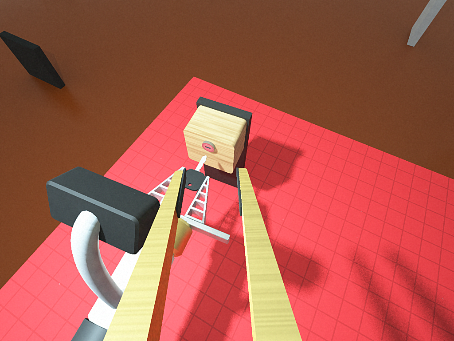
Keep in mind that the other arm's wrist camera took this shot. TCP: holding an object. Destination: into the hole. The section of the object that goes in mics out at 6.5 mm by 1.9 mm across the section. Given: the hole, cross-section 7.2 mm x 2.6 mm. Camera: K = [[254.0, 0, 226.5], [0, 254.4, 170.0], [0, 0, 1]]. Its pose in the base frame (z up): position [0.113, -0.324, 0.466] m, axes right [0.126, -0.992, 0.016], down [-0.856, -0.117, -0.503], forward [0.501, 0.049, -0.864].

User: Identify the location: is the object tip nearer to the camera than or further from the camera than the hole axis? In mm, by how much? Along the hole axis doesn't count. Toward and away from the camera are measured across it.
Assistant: Can't tell exactly from this view: somewhere between 3.0 mm nearer and 8.0 mm further. A closer look or another angle would help.

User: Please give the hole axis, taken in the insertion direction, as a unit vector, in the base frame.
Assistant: [0.97, -0.26, 0.00]

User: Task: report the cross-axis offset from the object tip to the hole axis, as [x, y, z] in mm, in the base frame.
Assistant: [0.4, 1.4, 5.3]

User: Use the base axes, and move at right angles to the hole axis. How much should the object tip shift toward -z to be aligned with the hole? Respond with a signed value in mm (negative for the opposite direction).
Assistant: -5.3

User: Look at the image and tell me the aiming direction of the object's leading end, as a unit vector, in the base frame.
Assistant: [0.97, -0.26, -0.04]

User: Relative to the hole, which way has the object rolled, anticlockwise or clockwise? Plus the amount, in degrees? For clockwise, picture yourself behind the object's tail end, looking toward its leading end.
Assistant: Can't tell exactly from this view: somewhere between 49 degrees clockwise and 38 degrees anticlockwise. I'd look again from closer, or from another side.

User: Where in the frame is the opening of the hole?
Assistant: (207, 147)

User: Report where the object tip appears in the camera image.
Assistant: (206, 156)

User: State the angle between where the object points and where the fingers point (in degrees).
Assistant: 3 degrees

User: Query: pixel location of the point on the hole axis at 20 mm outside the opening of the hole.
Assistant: (201, 159)

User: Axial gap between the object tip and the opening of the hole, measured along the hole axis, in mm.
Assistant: 9.8 mm

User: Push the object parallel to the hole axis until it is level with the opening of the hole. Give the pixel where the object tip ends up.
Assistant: (209, 150)
